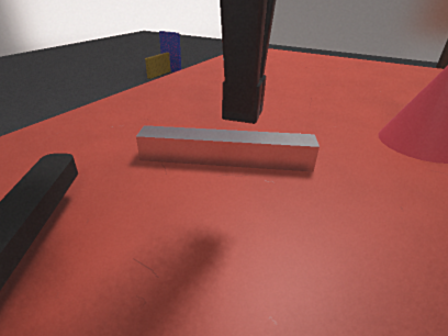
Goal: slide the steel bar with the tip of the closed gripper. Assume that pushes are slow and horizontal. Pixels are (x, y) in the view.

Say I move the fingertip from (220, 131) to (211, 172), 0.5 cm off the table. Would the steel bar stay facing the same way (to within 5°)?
No.
